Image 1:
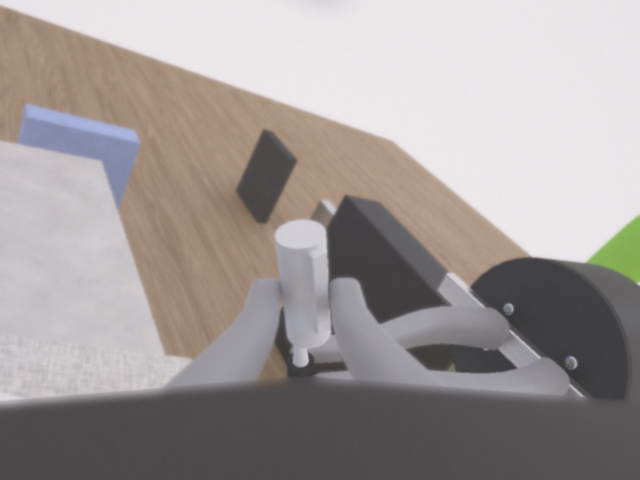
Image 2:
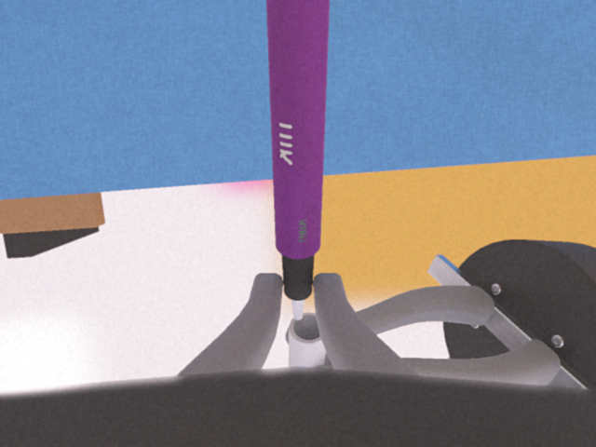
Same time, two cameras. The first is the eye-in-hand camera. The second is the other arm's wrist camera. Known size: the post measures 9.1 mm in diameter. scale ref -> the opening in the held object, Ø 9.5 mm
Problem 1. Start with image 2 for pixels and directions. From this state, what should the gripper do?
Swing the held object's tail end 2.4° to the near side, pivoting on its leading end. Move the held object 3.3 mm left and 1.3 mm to the far side. Then guide it straight on.
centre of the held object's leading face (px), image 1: [309, 332]
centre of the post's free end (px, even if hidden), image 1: [299, 334]
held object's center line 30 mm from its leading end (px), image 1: [301, 244]
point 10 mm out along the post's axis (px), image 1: [299, 308]
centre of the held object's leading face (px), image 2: [308, 327]
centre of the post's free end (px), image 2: [298, 316]
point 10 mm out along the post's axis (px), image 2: [298, 338]
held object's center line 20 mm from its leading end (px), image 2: [306, 365]
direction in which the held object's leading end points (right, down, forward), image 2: [0.02, -0.78, -0.63]
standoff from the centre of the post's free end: 3.1 mm
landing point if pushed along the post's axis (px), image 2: [308, 320]
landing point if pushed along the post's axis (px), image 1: [309, 340]
